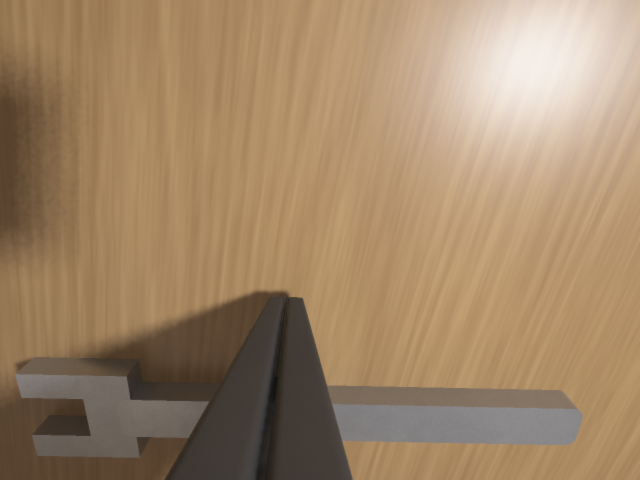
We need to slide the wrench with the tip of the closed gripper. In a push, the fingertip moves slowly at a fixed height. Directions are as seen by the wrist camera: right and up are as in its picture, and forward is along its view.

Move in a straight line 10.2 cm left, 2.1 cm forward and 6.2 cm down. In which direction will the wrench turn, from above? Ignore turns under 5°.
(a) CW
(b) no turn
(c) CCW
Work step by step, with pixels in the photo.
The push goes from (286, 312) to (32, 459).
In the photo, it goes mostly left.
The center of mass is at (280, 411).
The push's line passes above the center of mass.
Pushing left, above the center of mass, turns it counterclockwise.
Answer: c
